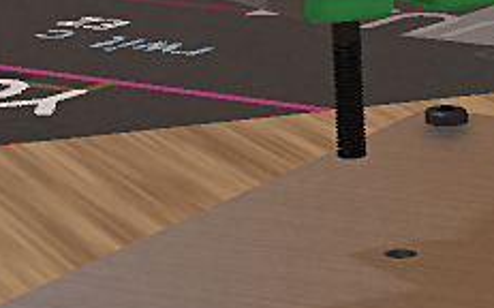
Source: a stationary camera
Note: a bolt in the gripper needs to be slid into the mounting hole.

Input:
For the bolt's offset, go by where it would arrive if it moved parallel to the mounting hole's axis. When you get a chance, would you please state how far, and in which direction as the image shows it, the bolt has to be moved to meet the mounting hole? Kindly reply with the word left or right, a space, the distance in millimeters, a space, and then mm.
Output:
right 4.6 mm
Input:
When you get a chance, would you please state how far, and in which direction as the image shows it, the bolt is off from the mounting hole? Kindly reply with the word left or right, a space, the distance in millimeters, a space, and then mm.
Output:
left 4.6 mm
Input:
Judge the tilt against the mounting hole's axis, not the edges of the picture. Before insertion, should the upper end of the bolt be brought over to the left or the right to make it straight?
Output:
right
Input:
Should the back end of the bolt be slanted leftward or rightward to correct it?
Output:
It should be slanted rightward.
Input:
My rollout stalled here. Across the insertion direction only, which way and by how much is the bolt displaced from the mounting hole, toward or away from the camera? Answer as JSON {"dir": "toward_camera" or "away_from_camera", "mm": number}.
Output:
{"dir": "toward_camera", "mm": 3.8}
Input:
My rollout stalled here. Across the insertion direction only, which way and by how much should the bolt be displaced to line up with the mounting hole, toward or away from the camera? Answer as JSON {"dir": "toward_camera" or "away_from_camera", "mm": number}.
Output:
{"dir": "away_from_camera", "mm": 3.8}
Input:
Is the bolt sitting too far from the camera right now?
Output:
No
